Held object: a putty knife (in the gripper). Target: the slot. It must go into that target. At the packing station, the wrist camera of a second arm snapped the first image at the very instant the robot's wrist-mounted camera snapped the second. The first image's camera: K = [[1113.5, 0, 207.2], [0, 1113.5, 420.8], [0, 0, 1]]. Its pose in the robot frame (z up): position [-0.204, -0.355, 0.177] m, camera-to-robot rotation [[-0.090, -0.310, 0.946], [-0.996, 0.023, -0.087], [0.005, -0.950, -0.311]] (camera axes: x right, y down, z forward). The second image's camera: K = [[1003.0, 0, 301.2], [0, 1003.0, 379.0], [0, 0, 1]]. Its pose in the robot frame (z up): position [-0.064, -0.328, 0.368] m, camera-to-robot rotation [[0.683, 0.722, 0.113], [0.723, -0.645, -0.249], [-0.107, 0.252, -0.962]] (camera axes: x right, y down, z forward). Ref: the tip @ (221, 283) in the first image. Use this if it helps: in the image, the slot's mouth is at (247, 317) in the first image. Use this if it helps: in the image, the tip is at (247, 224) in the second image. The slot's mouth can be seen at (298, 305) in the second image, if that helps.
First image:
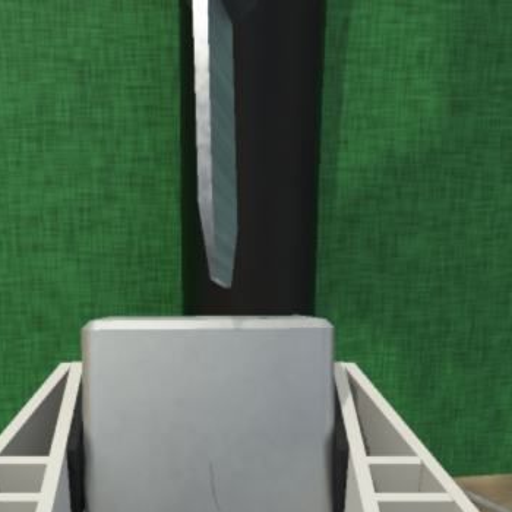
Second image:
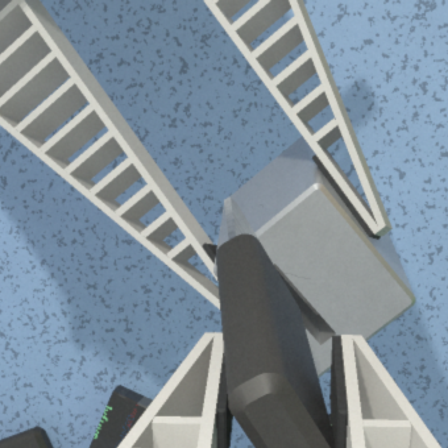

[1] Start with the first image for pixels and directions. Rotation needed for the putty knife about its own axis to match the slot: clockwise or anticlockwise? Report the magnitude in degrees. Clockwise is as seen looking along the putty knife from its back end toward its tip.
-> 11° anticlockwise

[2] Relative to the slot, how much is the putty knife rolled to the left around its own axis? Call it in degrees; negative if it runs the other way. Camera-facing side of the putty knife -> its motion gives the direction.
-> 11

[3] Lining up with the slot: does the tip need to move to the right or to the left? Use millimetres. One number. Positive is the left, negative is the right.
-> -3

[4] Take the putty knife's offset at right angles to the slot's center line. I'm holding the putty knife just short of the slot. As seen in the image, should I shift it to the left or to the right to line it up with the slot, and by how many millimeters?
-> To the right, 3 mm

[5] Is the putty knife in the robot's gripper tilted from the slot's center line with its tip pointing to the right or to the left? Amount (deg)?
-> 1° right

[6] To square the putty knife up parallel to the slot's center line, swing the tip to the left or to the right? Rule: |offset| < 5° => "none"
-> none

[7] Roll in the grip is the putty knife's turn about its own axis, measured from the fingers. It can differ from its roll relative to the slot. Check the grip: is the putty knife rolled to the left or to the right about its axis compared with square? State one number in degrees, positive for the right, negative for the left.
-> 30

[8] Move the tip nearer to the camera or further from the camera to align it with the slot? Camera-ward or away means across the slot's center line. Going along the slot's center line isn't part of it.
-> further

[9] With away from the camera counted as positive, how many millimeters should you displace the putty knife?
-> 23 mm

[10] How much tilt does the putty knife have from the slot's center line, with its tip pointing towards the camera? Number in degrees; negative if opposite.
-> 5
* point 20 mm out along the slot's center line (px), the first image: (246, 173)
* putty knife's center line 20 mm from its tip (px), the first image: (216, 117)
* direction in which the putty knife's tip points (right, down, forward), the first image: [0.03, 1.00, 0.01]
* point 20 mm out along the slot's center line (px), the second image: (301, 336)
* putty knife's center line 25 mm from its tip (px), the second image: (255, 264)
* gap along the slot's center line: 4 mm
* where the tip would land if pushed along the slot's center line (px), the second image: (247, 218)
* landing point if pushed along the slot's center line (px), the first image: (221, 320)

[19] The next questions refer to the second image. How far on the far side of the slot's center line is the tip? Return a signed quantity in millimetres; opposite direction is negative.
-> -20

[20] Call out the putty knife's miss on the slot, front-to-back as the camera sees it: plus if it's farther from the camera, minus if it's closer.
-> -20 mm
